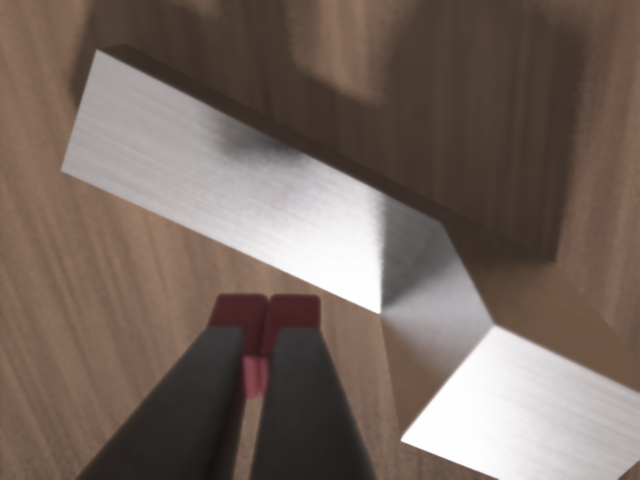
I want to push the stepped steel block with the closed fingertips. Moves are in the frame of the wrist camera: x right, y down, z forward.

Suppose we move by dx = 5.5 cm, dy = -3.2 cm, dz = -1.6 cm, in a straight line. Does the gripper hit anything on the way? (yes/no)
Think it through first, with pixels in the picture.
Path of the gripper's tip: (269, 314) to (597, 130)
Height above the table: 4.1 cm to 4.1 cm
Nothing is in the way.
Answer: no

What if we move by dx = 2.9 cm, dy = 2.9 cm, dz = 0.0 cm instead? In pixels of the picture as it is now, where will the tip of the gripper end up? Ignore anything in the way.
(418, 463)

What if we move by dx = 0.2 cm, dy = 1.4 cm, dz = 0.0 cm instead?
(280, 383)
